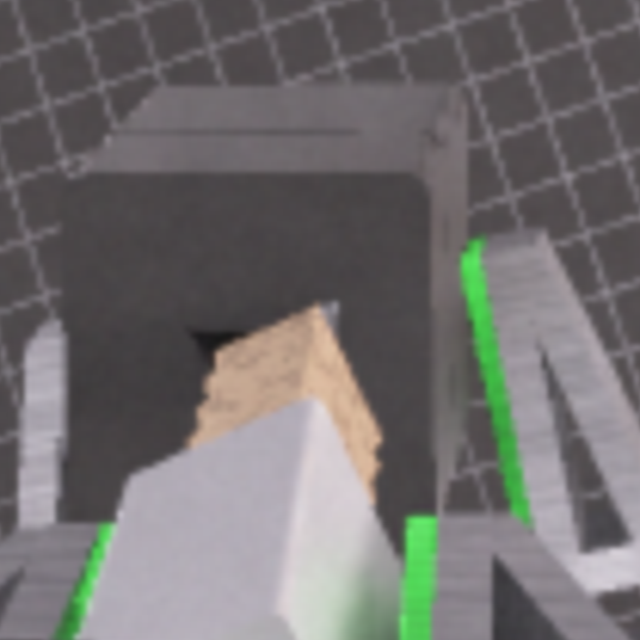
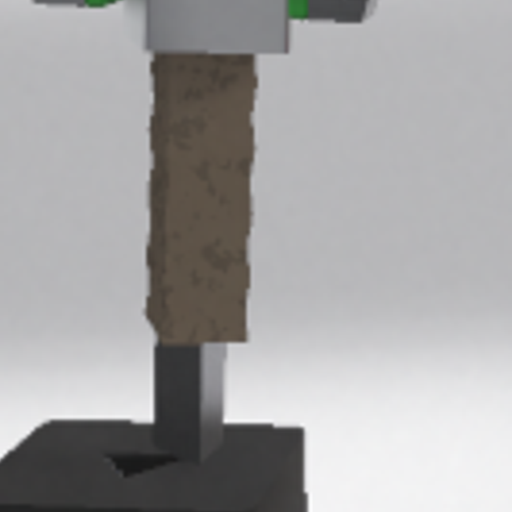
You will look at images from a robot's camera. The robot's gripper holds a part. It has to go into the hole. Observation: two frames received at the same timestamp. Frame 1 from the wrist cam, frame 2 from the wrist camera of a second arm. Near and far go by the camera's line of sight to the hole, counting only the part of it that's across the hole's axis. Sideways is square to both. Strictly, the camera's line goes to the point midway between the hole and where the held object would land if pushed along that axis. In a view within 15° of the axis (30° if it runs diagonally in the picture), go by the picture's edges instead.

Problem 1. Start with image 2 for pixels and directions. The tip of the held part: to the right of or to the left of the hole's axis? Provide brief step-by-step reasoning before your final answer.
Tip at (191,452), hole at (140,461)
Gap along the axis ≈ 0.3 mm
Pushed straight in, it lands at (191,457)
Its miss has a component of 51.7 px to the right
Scale that way ≈ 14.34 px/mm
Offset = 51.7 / 14.34 = 3.6 mm
Answer: right
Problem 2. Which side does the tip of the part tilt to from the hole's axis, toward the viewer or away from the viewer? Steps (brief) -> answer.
If it were straight, the part would be seen about 74° from end-on
It's seen about 71° from end-on
Its tail end leans 74 - 71 = 3° toward the viewer, so its tip points away from the viewer
Answer: away
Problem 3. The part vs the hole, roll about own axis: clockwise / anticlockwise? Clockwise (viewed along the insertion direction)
anticlockwise
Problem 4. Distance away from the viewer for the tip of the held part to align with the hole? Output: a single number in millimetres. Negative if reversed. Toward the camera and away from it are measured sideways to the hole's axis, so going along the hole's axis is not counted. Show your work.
Image 2: tip at (191,452), hole at (140,461)
Image 1: tip at (308,341), hole at (248,365)
Let g be the gap along the axis, d the offset away from image 2's camera, and s the offset to the right in image 2
s ≈ 3.6 mm
In image 2 it looks 0.5 mm out along the axis: 0.96 g + 0.28 d = 0.5
In image 1 it looks -2.6 mm out along the axis: 0.31 g - 0.69 d - 0.65 s = -2.6
Solving: g = 0.4 mm, d = 0.5 mm
Answer: -0.5
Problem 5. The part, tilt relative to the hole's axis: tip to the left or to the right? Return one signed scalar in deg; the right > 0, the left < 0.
-3
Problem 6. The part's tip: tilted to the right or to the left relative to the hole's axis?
left
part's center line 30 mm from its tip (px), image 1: (268,551)
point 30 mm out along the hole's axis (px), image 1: (148,553)
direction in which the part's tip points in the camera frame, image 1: [-0.02, -0.11, 0.99]
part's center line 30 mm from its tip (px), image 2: (204,24)
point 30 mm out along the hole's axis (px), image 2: (124,29)
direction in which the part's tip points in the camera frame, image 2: [-0.04, 0.97, 0.22]
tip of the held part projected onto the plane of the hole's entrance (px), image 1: (308,339)
